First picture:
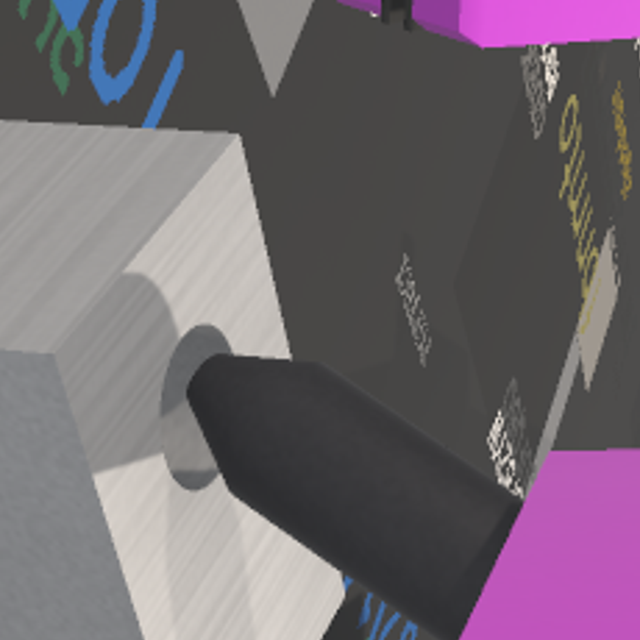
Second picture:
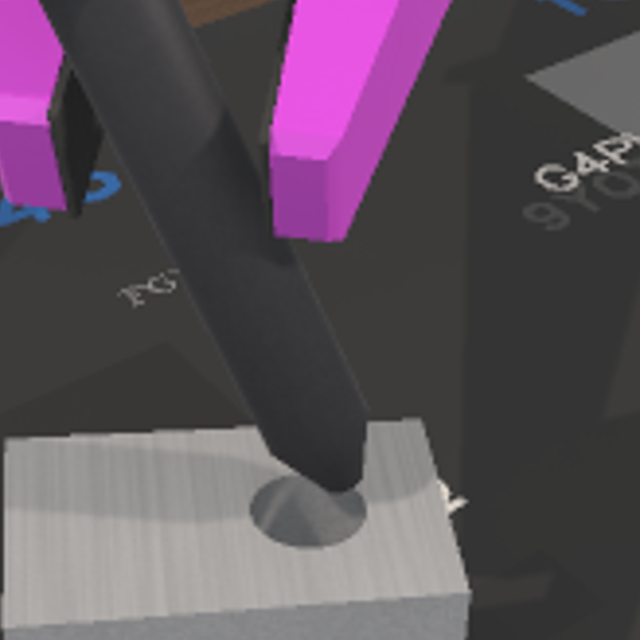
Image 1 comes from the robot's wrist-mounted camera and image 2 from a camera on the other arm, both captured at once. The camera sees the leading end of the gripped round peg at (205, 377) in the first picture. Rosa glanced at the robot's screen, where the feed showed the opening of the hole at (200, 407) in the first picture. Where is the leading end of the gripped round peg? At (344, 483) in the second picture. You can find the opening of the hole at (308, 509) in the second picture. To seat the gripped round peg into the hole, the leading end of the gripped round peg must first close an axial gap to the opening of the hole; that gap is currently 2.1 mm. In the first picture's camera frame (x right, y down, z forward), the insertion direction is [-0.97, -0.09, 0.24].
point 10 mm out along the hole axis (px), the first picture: (322, 418)
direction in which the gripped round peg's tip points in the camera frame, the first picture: [-0.81, -0.55, 0.18]
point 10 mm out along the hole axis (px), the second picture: (309, 437)
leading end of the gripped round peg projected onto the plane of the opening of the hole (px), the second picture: (344, 497)
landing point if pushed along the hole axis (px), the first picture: (179, 375)

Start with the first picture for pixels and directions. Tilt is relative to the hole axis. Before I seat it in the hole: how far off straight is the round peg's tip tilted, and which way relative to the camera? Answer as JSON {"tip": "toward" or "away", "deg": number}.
{"tip": "toward", "deg": 1.7}

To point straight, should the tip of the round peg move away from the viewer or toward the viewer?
away

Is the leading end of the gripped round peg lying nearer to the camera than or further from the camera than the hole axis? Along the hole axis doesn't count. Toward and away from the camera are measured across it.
nearer

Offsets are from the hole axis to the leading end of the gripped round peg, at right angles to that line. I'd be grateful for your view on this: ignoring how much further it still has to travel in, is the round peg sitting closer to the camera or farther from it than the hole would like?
closer

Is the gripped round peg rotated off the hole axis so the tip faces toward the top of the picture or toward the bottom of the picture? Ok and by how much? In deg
up, 28.1°

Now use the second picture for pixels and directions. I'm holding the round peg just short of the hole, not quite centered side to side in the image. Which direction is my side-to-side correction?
Leftward.
